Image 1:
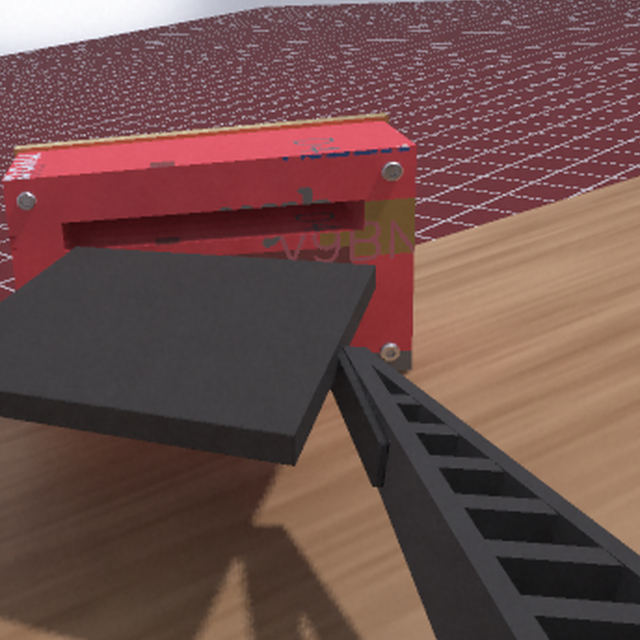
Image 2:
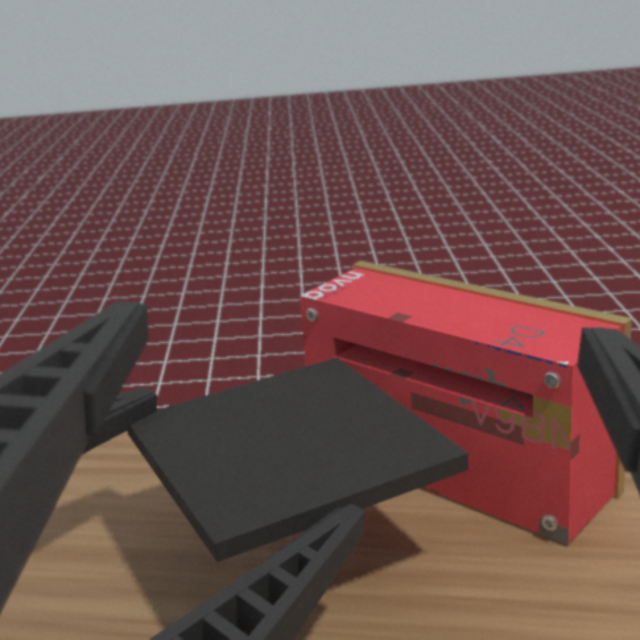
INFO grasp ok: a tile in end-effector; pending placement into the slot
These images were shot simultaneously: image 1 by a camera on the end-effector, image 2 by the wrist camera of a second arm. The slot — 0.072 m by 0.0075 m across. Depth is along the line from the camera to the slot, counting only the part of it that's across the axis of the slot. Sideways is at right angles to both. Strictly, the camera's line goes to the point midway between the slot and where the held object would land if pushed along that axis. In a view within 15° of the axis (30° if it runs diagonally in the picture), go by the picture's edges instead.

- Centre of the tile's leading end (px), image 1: (214, 265)
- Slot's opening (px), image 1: (210, 226)
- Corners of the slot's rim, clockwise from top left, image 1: (61, 223), (364, 199), (364, 230), (64, 251)
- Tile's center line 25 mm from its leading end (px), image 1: (177, 306)
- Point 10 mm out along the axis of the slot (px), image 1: (213, 239)
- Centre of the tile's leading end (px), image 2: (396, 407)
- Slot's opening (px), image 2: (425, 374)
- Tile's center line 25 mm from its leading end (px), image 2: (323, 431)
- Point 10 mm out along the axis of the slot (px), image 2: (406, 386)
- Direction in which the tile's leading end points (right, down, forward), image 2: [0.90, -0.21, 0.38]
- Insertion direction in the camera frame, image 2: [0.68, -0.28, 0.68]
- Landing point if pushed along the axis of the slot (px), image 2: (424, 388)
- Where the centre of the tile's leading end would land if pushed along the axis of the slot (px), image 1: (210, 245)

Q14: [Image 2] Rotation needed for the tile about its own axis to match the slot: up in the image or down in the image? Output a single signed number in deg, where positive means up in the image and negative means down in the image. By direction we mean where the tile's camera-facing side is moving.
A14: 0

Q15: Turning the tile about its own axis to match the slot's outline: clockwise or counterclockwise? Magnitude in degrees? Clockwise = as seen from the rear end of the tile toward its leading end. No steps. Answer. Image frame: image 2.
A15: 0°

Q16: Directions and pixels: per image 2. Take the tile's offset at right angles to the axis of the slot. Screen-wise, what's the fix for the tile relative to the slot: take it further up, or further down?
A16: Take it further up on the screen.

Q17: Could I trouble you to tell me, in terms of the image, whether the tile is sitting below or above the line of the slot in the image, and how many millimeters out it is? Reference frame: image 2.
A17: Below, 3 mm

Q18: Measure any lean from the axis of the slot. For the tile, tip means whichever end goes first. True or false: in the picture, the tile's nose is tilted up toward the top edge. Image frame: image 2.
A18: False

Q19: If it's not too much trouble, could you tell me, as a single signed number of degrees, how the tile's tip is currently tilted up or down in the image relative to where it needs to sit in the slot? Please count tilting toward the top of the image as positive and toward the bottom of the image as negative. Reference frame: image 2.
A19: -14°

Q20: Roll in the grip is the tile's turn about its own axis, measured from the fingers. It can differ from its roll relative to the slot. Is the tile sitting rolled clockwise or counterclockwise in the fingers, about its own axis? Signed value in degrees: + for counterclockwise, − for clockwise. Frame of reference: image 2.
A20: 7

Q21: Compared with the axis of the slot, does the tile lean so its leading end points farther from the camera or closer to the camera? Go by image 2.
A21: Closer

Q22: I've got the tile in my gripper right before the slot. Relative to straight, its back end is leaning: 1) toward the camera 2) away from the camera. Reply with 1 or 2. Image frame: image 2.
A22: 2

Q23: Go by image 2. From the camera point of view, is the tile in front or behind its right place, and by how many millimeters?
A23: Behind, 3 mm

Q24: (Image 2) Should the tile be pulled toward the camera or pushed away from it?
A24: pulled
